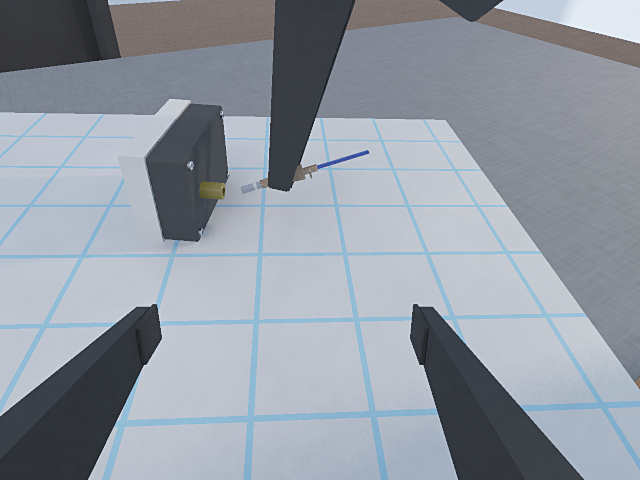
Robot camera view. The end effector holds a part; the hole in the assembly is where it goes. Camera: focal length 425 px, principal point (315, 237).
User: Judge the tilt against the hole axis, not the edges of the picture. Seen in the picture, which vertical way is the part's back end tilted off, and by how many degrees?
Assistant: Up, 21°
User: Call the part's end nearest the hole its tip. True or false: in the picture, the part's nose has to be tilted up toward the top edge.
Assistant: True
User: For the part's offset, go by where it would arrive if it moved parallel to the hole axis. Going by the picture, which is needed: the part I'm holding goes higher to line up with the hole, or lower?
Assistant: lower
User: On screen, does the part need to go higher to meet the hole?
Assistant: No
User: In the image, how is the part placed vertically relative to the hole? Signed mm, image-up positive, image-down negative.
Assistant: +1.8 mm
